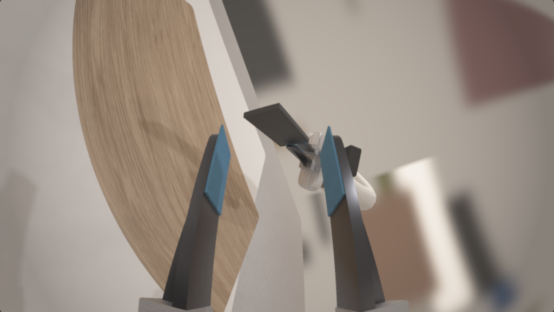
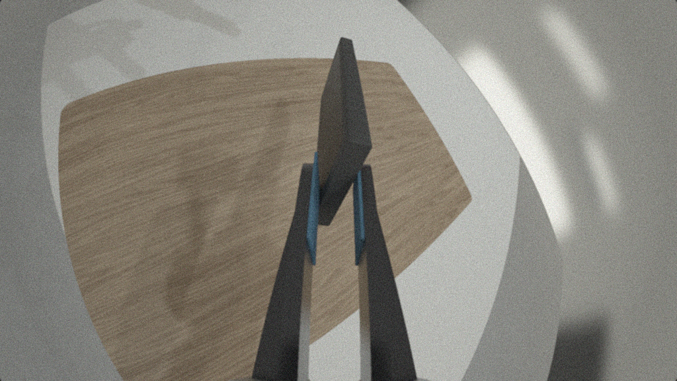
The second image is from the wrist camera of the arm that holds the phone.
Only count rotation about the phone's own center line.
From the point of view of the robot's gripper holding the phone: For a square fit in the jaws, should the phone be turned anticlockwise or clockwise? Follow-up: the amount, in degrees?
Anticlockwise, 16°
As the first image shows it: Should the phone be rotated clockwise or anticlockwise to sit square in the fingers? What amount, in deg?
Clockwise, 16°
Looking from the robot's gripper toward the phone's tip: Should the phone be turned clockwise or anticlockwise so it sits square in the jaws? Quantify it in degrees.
Anticlockwise, 16°
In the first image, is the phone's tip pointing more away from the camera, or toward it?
Toward
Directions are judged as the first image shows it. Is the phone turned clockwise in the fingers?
No
